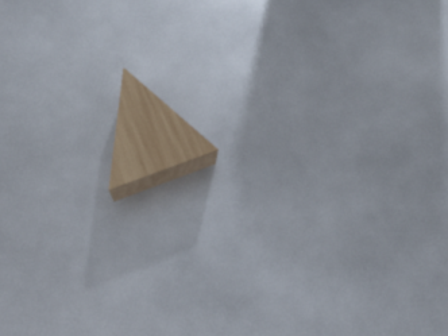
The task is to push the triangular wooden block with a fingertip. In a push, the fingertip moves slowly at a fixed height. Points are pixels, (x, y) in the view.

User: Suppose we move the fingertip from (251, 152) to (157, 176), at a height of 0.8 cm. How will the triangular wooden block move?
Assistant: It slides, and turns clockwise by about 35° (seen from above).

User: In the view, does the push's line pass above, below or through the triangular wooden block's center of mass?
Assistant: Below it

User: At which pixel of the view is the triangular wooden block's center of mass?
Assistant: (151, 141)

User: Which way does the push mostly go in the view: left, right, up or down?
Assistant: left
